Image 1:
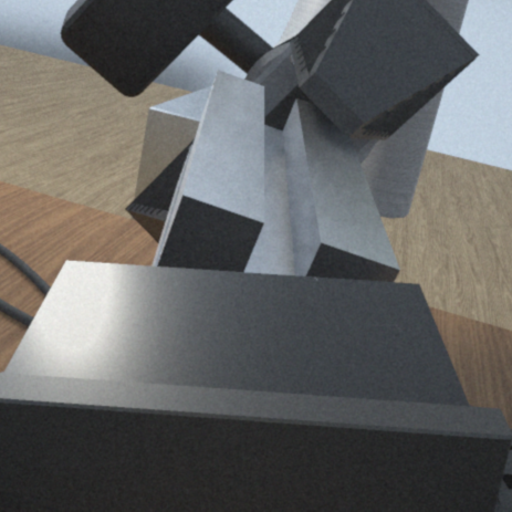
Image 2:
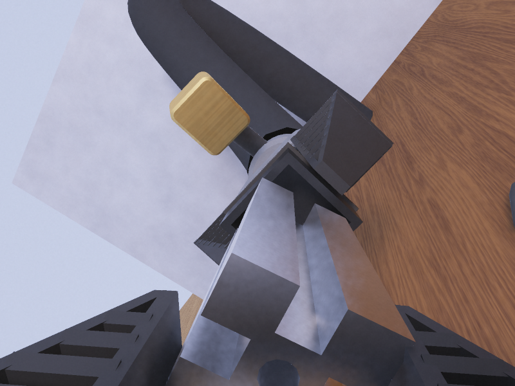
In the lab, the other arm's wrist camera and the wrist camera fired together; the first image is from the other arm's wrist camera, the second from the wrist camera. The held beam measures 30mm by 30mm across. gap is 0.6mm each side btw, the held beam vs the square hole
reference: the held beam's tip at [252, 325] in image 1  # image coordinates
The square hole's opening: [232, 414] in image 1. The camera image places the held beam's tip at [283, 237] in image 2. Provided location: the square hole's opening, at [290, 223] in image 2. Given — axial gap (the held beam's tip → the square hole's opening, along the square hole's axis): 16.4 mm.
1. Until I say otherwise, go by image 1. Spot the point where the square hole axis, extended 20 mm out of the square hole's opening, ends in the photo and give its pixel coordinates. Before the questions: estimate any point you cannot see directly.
[238, 319]

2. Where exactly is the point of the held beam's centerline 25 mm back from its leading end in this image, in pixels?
[254, 243]

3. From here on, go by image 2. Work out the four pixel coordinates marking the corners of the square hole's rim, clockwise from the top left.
[288, 164], [351, 222], [291, 279], [230, 224]

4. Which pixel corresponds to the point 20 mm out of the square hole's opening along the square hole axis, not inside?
[290, 239]

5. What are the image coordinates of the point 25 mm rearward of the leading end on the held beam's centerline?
[282, 264]

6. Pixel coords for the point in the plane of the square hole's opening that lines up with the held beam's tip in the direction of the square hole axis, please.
[283, 224]

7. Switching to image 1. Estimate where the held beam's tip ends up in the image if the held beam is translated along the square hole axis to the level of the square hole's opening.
[250, 405]

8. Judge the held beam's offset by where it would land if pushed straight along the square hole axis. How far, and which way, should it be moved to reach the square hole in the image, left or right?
2 mm left

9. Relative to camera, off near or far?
Near

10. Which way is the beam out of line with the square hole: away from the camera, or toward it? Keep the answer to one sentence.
It is out of line toward the camera.

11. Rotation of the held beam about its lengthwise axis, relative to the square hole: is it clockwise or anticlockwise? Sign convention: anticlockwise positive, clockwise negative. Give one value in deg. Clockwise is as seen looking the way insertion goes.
17

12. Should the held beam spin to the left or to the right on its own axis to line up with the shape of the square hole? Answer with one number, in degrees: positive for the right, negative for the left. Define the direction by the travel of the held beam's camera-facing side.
-17

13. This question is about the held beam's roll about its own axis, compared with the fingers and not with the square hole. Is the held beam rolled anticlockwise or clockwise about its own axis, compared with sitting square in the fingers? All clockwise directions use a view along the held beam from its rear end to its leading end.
clockwise

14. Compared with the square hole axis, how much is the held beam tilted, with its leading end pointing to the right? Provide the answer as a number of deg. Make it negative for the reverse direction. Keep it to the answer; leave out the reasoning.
0

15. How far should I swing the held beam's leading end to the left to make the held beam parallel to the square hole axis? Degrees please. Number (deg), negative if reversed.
0

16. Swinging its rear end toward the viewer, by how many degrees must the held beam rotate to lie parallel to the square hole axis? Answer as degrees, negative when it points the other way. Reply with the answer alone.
0

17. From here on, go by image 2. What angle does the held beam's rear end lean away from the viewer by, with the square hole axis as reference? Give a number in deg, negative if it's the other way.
0
